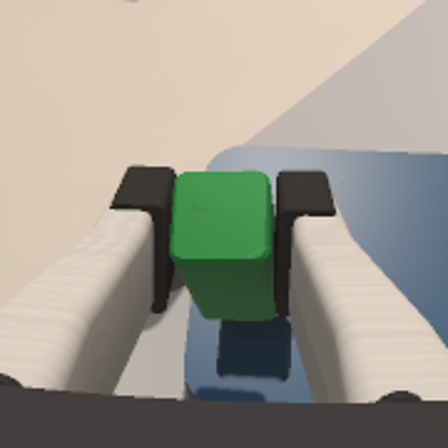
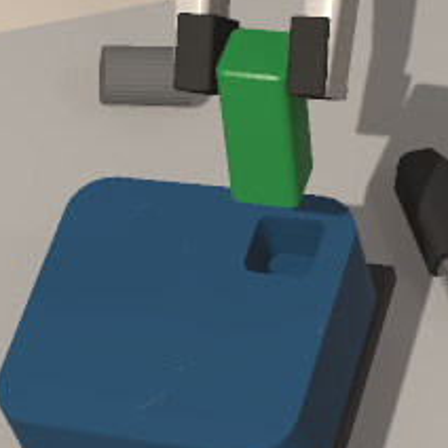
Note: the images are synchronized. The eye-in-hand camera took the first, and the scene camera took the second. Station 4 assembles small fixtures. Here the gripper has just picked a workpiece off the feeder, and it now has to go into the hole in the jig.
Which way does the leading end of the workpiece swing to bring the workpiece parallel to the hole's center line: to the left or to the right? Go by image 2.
Right

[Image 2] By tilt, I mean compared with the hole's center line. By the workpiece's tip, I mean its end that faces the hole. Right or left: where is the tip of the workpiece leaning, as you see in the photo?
left

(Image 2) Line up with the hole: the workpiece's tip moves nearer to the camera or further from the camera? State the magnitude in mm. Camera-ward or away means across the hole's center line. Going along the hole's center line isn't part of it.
Further, 5.1 mm

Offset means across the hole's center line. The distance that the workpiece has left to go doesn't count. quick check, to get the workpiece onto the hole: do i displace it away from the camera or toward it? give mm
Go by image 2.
away from the camera, 5.1 mm

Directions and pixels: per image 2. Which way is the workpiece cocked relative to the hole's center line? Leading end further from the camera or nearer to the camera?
Nearer

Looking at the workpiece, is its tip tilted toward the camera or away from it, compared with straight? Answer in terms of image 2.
toward
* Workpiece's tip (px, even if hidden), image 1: [239, 283]
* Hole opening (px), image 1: [254, 348]
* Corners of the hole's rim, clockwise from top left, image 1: [221, 313], [292, 317], [289, 384], [215, 380]
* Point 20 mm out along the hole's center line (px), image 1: [257, 317]
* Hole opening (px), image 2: [284, 245]
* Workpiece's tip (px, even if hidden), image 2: [272, 183]
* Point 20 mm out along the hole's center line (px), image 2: [268, 197]
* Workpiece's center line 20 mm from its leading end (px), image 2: [266, 121]
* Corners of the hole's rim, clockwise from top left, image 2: [260, 214], [327, 220], [309, 278], [240, 270]
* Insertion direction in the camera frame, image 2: [0.30, 0.61, 0.74]
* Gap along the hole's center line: 30.8 mm
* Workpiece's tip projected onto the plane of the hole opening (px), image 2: [296, 258]
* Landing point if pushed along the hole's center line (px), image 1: [238, 334]

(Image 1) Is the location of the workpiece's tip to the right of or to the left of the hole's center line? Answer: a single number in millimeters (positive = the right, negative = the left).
-4.2

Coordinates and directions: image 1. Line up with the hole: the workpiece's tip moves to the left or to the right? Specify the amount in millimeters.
Right, 4.2 mm

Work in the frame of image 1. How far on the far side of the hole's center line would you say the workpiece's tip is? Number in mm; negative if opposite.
3.5
